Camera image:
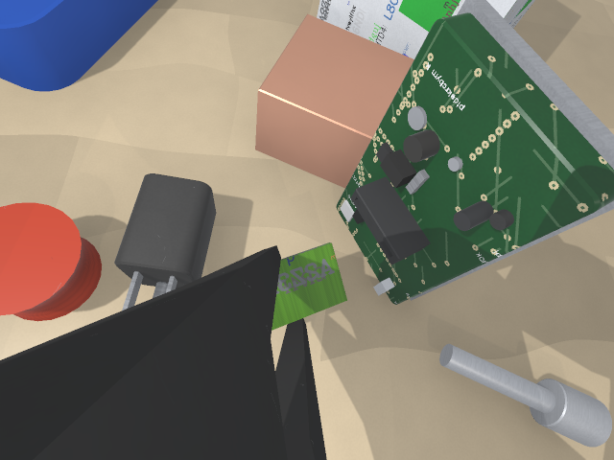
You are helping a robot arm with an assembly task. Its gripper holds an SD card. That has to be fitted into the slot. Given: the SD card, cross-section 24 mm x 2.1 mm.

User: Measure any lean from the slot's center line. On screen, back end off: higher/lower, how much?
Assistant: Higher, 5°
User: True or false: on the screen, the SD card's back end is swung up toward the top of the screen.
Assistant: True
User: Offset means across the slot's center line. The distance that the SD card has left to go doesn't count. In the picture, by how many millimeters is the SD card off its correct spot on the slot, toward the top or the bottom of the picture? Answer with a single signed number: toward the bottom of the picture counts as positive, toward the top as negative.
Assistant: +9.5 mm
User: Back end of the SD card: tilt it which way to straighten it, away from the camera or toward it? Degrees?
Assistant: Toward the camera, 5°
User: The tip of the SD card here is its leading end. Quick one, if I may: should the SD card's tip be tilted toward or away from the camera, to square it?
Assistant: Away
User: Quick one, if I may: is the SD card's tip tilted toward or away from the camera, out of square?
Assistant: Toward
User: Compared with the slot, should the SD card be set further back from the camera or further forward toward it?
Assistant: Further forward
